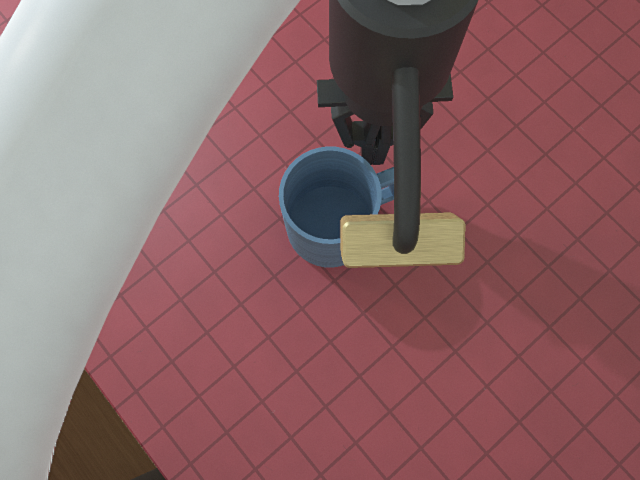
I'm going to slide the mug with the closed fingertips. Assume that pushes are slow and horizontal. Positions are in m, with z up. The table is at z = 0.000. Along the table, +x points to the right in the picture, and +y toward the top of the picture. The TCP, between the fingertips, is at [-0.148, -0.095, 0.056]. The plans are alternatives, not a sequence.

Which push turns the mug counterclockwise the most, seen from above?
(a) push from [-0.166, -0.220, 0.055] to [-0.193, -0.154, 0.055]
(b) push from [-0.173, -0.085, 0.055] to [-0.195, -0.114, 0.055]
(b)
